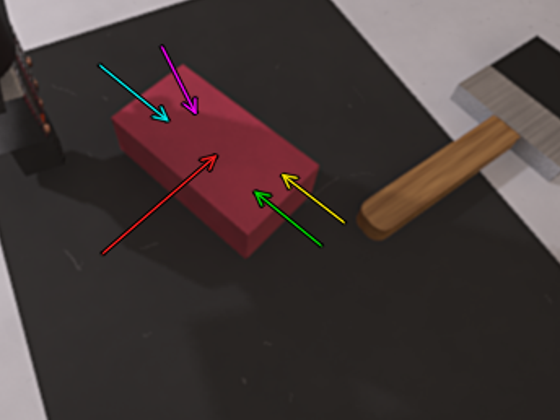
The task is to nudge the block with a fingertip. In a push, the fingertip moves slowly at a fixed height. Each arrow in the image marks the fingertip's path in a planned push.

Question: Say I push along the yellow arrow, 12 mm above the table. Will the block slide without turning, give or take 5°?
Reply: No

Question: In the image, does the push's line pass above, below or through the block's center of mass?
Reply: Above it

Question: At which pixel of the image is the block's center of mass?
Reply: (212, 156)

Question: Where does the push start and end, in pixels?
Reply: From (344, 222) to (283, 175)
